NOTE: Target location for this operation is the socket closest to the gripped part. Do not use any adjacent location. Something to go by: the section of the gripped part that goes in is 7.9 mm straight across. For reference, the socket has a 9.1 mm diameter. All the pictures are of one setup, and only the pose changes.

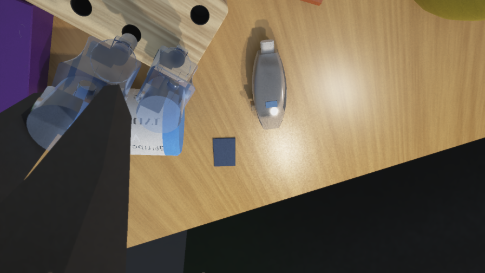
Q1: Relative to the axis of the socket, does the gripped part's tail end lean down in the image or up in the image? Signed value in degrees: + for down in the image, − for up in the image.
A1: 0
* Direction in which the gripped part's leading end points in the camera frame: [-0.07, -0.59, 0.80]
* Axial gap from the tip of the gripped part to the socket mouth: 12 mm

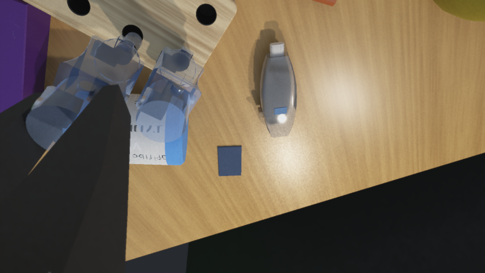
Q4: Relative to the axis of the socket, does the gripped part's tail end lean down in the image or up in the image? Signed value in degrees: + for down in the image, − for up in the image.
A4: 2
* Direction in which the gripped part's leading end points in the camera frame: [-0.04, -0.60, 0.80]
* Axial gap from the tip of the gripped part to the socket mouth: 0 mm

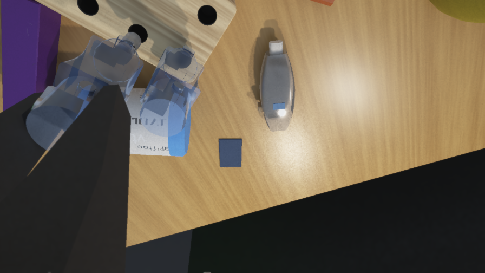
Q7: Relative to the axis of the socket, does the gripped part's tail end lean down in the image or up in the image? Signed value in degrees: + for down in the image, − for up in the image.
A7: 0
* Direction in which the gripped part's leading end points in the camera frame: [-0.04, -0.60, 0.80]
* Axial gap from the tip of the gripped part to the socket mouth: 10 mm

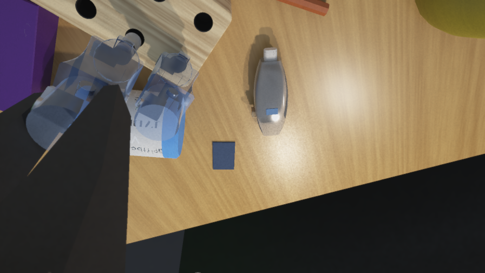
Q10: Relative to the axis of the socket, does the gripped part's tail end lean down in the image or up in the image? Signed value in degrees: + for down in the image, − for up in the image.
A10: 0
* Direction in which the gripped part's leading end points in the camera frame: [-0.05, -0.59, 0.80]
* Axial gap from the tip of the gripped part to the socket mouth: 11 mm
